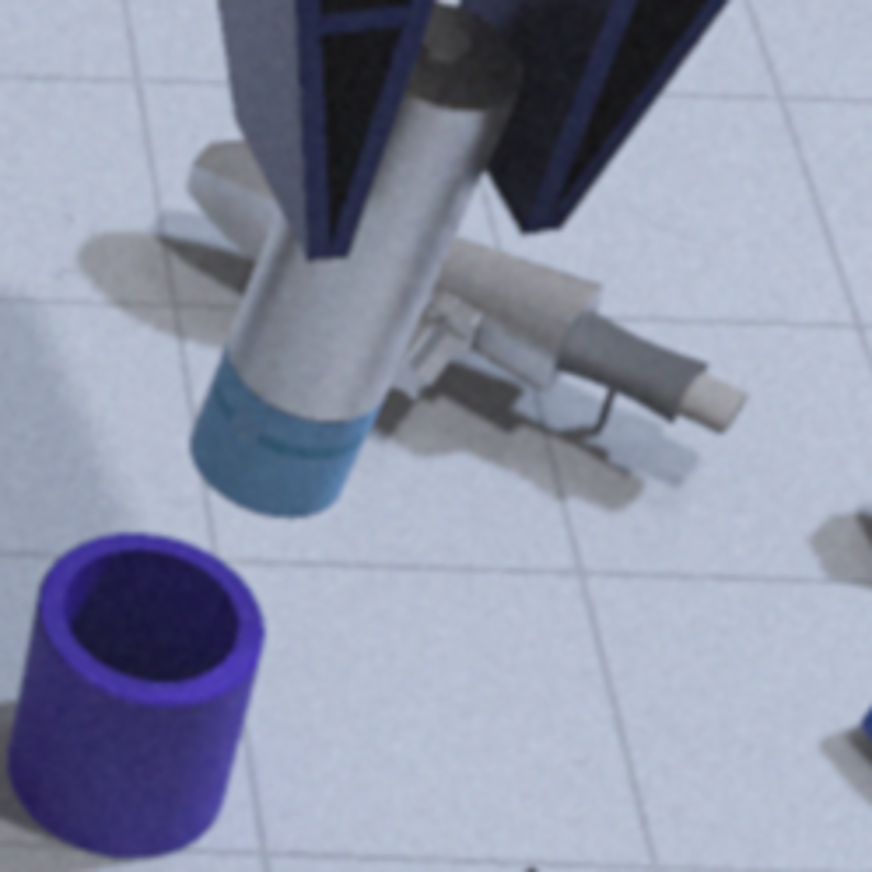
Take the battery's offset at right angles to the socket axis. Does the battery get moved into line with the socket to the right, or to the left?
left

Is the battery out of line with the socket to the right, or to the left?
right

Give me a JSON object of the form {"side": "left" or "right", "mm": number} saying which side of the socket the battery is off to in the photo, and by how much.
{"side": "right", "mm": 7.0}

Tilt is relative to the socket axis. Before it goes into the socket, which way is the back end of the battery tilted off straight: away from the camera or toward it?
The back end is tilted 3° away from the camera.

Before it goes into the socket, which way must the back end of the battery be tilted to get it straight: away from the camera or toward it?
The back end must be tilted 3° toward the camera.

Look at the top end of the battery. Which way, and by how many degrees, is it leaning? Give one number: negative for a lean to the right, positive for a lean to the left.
-6°

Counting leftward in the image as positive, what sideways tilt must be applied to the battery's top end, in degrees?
6°

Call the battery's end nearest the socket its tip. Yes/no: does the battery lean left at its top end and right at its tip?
no

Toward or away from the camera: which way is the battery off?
Toward the camera

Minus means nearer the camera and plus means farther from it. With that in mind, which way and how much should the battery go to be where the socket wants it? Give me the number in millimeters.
+3.9 mm
